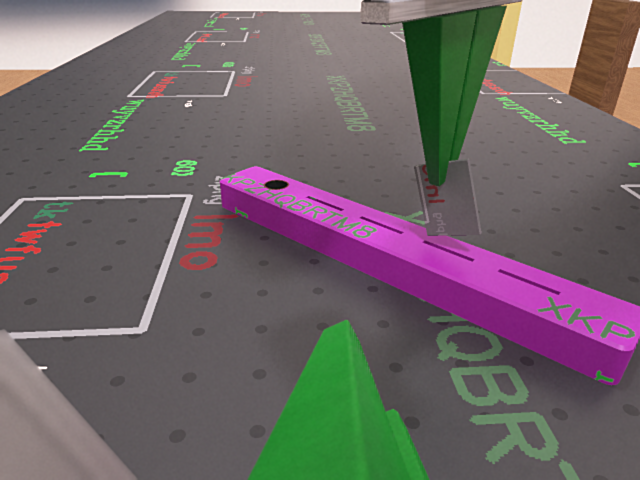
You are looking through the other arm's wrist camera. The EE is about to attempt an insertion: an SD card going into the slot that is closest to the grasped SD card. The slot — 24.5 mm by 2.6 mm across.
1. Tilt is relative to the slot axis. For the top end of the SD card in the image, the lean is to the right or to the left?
left

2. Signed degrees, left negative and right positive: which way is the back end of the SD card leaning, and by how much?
-18.0°

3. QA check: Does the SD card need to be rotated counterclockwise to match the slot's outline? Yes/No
No

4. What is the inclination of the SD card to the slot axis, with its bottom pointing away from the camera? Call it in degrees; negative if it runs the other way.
-8.5

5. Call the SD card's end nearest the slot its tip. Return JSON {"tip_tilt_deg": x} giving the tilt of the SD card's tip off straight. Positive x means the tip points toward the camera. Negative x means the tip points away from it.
{"tip_tilt_deg": 8.5}

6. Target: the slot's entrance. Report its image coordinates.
(447, 250)

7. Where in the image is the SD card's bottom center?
(453, 234)

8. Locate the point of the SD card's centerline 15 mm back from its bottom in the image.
(447, 201)

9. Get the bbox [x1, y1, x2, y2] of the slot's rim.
[421, 240, 475, 261]

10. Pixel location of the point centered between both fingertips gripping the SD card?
(440, 181)

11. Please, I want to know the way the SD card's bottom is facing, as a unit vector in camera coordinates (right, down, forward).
[0.24, 0.93, 0.27]

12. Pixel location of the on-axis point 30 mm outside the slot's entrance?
(457, 187)

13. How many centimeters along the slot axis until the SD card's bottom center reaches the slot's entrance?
0.79 cm

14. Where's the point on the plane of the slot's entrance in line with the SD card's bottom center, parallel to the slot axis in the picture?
(451, 250)
